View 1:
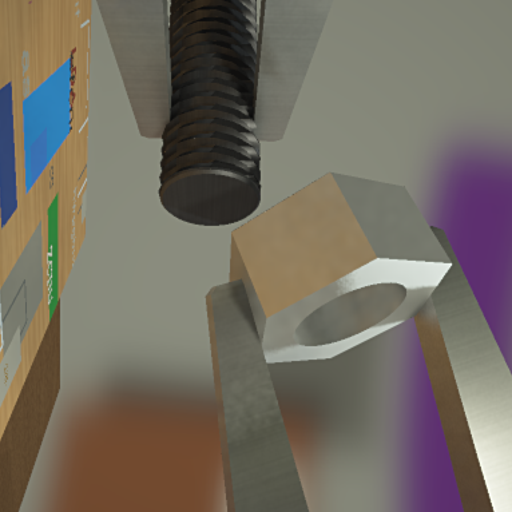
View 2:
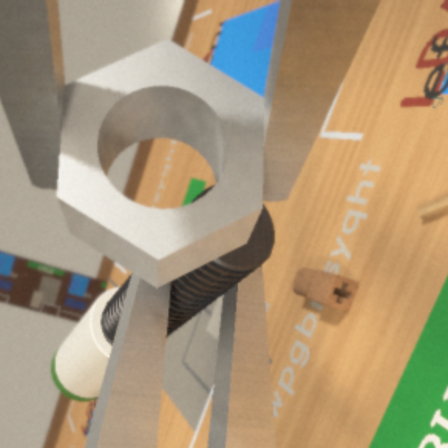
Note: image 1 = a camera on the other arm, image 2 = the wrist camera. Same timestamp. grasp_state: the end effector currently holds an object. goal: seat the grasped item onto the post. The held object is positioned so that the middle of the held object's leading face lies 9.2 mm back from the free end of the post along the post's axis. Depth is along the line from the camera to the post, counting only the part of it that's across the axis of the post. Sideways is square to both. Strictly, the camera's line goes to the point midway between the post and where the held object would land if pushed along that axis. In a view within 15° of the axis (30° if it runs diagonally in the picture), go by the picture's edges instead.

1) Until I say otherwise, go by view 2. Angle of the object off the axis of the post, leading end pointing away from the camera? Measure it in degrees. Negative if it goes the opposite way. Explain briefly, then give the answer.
Leading end at [161, 190]
20 mm back along its center line: [162, 147]
If it were straight, that would be at [196, 142]
The difference has a component of 23.0 px toward the camera
At about 4.23 px/mm, that's 23.0 / 4.23 = 5.4 mm
Its back end leans asin(5.4 / 20) = 16° that way, so its leading end points away from the camera
Answer: 16
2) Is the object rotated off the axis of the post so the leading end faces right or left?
Right
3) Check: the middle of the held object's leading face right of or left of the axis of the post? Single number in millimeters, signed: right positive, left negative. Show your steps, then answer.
Leading end at [161, 190], post at [235, 225]
Gap along the axis ≈ 9.2 mm
Pushed straight on, it lands at [147, 209]
Its miss has a component of 76.1 px left
Scale that way ≈ 4.21 px/mm
Offset = 76.1 / 4.21 = 18.1 mm
Answer: -18.1
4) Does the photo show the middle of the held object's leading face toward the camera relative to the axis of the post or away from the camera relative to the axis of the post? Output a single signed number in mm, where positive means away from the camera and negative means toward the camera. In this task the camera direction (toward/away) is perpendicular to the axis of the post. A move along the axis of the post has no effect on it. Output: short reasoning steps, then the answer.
View 2: leading end at [161, 190], post at [235, 225]
View 1: leading end at [311, 238], post at [210, 201]
Let g be the gap along the axis, d the offset away from view 2's camera, and s the offset to the right in view 2
s ≈ -18.1 mm
In view 2 it looks -6.8 mm out along the axis: 0.6 g + 0.8 d + 0.07 s = -6.8
In view 1 it looks 7.6 mm out along the axis: 0.84 g + 0.43 d - 0.32 s = 7.6
Solving: g = 9.2 mm, d = -13.8 mm
Answer: -13.8
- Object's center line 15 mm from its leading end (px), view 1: [339, 294]
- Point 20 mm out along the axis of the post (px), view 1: [208, 281]
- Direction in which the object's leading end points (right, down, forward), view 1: [-0.31, -0.83, 0.46]
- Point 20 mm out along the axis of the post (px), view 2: [275, 186]
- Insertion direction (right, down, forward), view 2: [-0.37, 0.22, 0.90]
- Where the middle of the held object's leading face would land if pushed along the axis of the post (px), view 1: [309, 203]
